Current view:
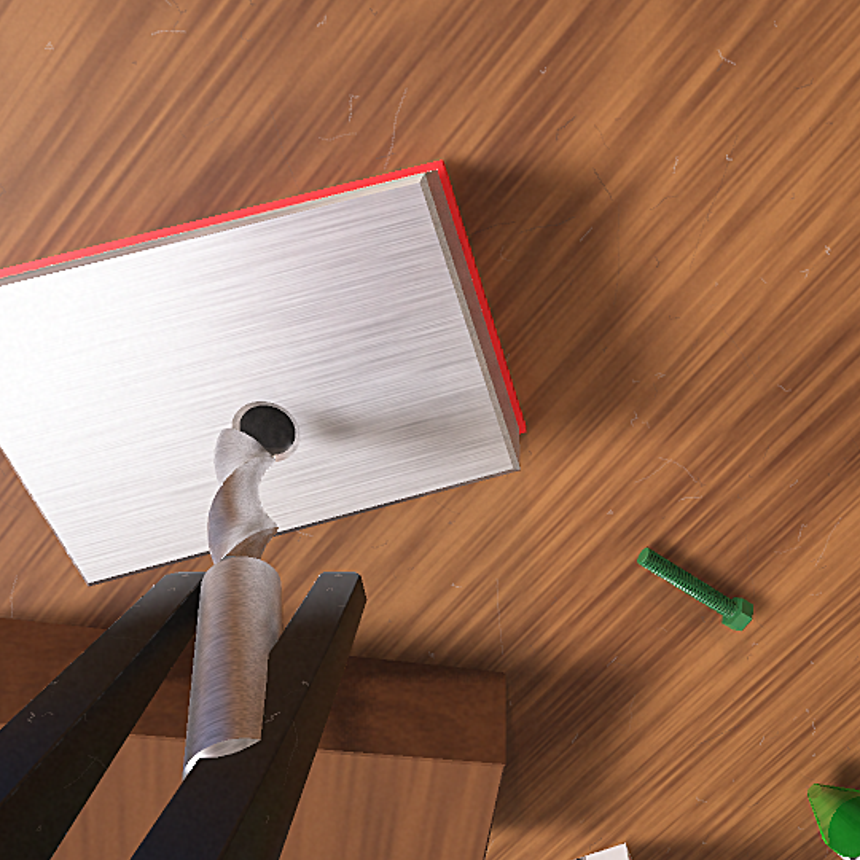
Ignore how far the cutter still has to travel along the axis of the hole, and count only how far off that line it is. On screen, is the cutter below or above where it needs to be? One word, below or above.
above

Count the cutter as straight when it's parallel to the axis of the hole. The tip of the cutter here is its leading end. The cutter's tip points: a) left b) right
a

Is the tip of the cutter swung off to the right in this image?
No.

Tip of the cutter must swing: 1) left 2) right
2

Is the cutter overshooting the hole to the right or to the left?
left

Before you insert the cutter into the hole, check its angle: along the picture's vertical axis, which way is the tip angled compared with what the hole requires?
Up
